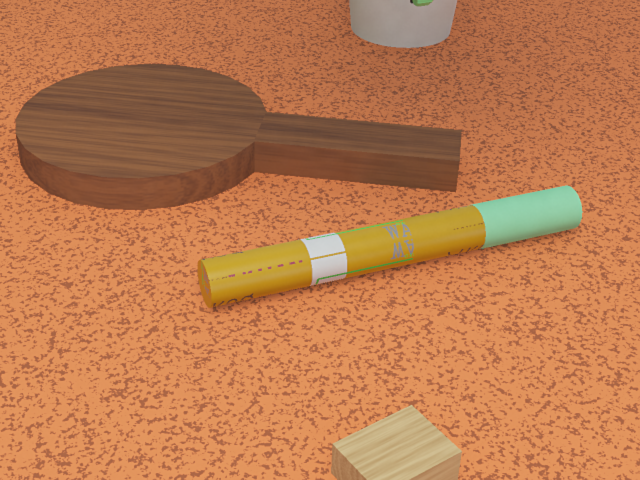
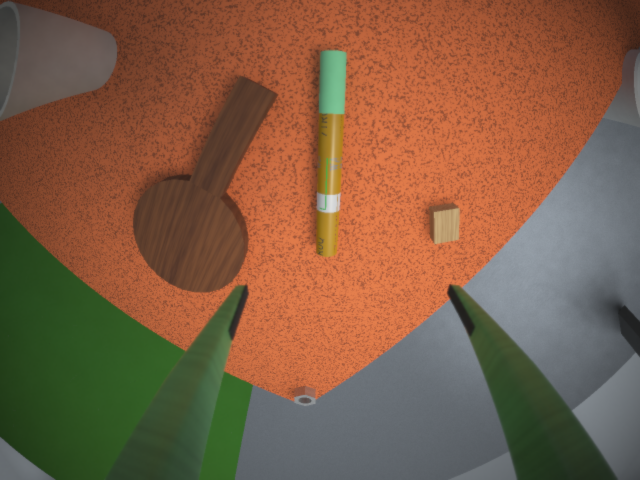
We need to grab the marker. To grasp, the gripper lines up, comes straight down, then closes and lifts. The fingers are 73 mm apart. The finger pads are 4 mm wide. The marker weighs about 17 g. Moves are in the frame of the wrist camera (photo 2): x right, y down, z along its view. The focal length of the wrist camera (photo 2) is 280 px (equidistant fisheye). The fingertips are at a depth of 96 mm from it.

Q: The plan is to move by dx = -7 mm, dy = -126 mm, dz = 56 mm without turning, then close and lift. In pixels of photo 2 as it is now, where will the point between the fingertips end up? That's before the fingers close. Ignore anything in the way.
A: [326, 66]

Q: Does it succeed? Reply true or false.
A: true

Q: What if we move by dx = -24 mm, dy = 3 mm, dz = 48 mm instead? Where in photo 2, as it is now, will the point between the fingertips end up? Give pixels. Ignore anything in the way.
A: [295, 279]

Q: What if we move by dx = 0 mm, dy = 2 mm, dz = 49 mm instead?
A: [340, 278]

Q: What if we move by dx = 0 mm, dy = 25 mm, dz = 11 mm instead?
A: [347, 346]

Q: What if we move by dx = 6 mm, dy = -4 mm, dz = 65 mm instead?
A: [348, 263]

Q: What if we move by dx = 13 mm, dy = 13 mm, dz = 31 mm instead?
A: [371, 305]

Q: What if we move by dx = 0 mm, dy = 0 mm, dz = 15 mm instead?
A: [347, 284]

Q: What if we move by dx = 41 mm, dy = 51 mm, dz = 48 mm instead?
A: [410, 360]

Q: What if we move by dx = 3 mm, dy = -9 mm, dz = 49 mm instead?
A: [347, 255]
